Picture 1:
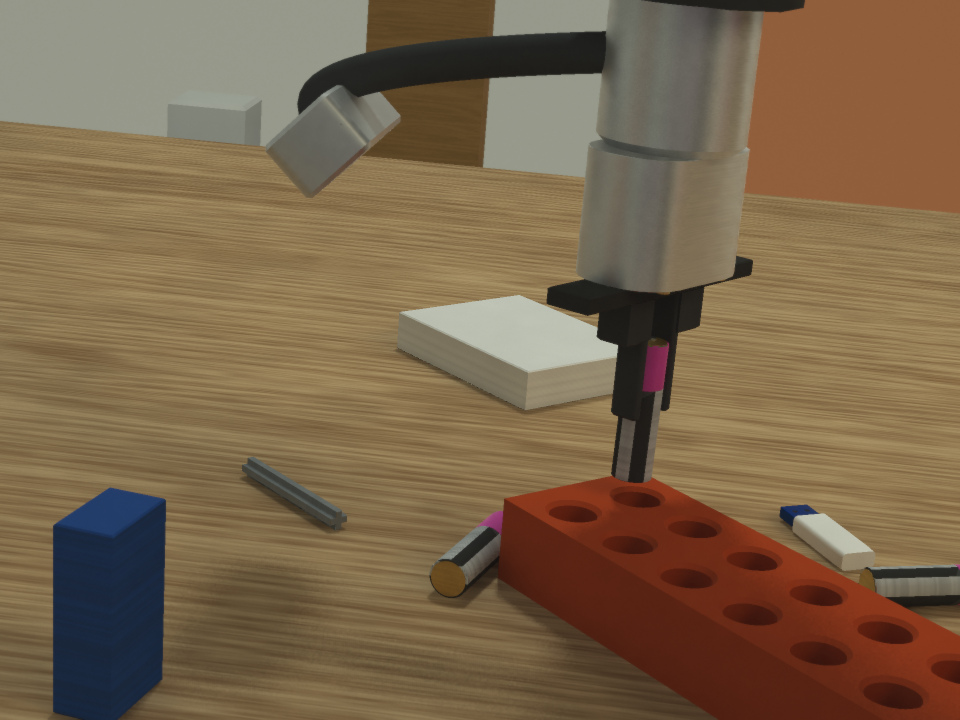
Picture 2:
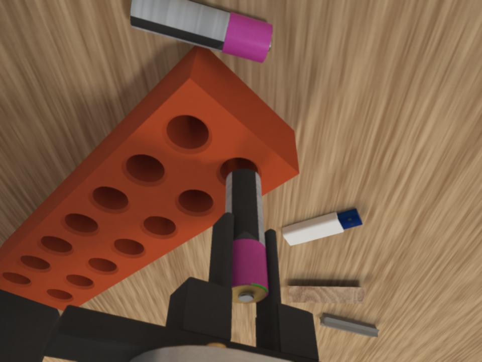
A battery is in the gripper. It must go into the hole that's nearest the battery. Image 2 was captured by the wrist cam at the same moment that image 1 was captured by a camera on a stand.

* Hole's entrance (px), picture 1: (637, 496)
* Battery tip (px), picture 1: (631, 476)
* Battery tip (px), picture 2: (243, 180)
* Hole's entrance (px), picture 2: (238, 174)
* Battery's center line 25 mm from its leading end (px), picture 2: (244, 229)
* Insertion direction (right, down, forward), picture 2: [0.03, -0.72, 0.70]
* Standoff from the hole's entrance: 6.4 mm
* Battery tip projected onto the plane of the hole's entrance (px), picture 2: (243, 169)
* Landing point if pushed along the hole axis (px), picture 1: (629, 493)
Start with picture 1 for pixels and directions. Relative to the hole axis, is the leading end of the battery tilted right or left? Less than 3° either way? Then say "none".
none
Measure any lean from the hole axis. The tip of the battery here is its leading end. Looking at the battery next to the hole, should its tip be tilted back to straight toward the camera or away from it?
Its tip should be tilted back away from the camera.
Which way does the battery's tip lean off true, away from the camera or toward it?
Toward
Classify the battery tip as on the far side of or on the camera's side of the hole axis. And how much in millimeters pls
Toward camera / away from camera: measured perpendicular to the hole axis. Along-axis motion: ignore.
2.2 mm to the far side
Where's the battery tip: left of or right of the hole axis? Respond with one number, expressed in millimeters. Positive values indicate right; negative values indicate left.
-3.0
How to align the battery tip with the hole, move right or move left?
Right
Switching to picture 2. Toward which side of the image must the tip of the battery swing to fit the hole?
Right
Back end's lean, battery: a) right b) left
a
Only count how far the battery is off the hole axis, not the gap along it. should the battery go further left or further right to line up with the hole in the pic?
further left
